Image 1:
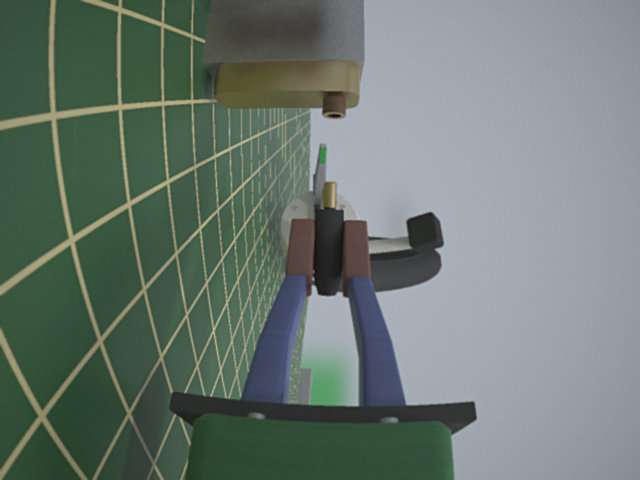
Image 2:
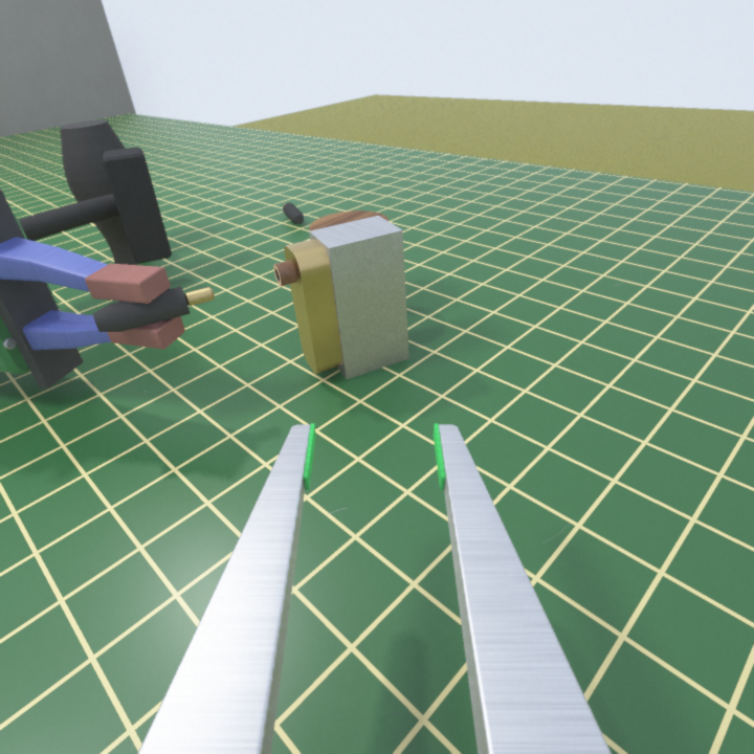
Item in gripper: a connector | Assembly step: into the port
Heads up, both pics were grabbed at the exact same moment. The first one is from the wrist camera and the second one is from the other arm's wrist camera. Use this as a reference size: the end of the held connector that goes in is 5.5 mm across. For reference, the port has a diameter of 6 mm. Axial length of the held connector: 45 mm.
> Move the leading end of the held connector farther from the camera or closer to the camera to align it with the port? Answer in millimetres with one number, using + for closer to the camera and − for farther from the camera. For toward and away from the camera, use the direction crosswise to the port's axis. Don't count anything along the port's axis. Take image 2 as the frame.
0.8
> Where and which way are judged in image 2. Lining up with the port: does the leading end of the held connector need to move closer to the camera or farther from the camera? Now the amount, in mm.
Closer, 0.8 mm
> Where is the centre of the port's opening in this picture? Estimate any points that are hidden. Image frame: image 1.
x=334, y=115
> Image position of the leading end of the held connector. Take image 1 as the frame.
x=330, y=181
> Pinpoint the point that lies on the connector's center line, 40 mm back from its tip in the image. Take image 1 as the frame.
x=327, y=282
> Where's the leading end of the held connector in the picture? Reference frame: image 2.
x=213, y=293
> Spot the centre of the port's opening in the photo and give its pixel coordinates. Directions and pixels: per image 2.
x=277, y=275
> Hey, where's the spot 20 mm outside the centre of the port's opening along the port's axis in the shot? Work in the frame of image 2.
x=231, y=287
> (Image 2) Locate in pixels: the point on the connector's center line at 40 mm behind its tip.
x=109, y=319
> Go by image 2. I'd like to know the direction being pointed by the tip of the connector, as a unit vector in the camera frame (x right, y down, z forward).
[0.90, -0.30, 0.31]
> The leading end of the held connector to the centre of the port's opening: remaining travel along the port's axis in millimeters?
27.6 mm
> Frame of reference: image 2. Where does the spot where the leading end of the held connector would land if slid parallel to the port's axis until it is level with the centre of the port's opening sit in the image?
x=277, y=276
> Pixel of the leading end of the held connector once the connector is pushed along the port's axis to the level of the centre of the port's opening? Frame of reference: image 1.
x=332, y=115
